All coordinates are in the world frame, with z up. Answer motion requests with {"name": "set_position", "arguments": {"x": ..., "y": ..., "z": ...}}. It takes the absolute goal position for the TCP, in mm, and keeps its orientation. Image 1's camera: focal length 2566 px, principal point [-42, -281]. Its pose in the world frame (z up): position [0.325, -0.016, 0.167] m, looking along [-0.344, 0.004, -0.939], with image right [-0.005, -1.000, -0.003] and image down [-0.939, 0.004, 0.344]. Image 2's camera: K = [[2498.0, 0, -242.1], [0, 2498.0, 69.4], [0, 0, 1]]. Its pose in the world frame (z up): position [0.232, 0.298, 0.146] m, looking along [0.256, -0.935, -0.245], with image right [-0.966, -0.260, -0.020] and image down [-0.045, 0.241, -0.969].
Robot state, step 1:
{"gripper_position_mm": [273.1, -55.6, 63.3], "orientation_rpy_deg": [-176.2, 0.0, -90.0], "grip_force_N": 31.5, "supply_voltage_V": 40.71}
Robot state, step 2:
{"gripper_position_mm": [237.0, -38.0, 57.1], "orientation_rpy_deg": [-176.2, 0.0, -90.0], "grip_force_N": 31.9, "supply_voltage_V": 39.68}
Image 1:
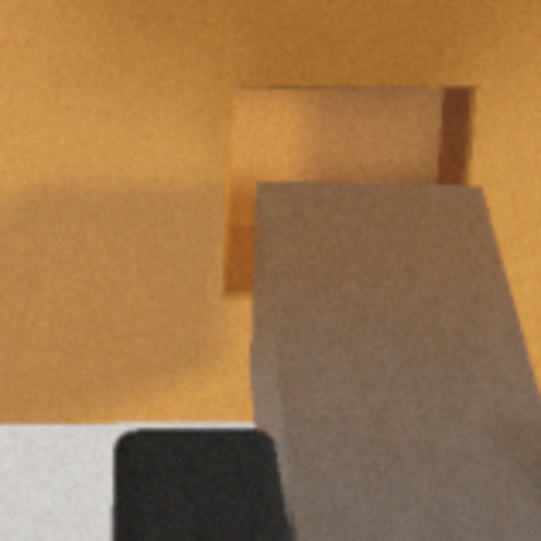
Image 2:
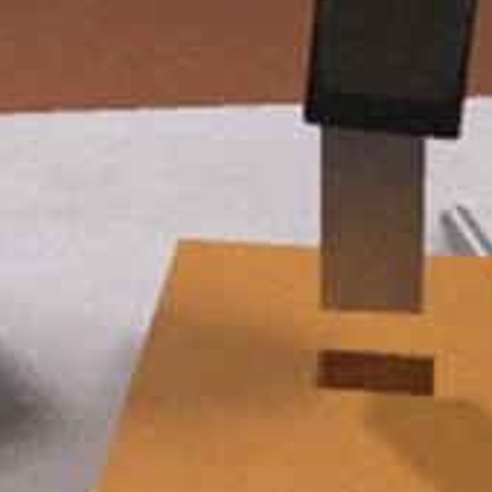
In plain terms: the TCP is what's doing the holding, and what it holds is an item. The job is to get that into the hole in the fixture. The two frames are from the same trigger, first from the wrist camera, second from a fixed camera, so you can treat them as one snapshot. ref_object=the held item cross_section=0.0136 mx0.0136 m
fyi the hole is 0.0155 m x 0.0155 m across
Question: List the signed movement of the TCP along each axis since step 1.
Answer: [-36.1, 17.6, -6.2]
